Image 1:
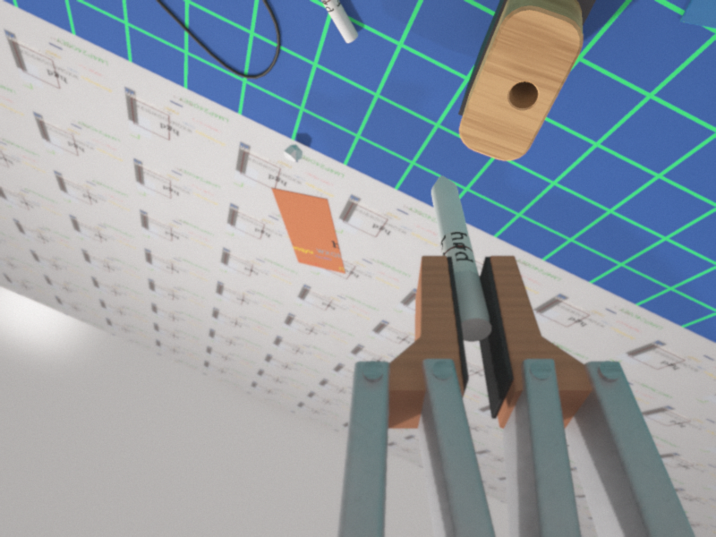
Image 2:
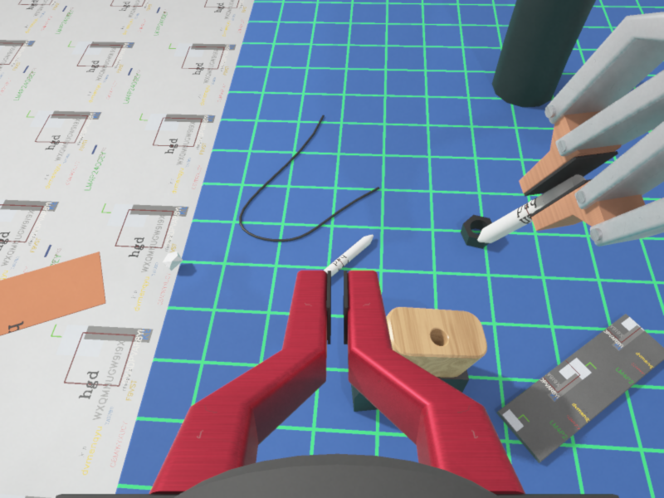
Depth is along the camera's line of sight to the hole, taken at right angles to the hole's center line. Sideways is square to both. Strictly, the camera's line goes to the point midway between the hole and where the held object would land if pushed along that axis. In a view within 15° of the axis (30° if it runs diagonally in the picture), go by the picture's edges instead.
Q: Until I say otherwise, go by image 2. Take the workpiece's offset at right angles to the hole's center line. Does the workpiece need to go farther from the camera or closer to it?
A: Closer to the camera, by 10.4 mm.
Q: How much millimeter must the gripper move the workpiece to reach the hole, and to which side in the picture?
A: 20.6 mm to the right
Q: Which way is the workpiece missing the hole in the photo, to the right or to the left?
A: It's missing it to the left.
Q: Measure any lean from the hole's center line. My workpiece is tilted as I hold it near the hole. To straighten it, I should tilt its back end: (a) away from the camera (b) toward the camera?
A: a
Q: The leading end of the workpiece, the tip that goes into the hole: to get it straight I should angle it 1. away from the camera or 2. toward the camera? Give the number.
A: 2
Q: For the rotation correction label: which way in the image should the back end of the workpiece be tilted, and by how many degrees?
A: Left, 14°
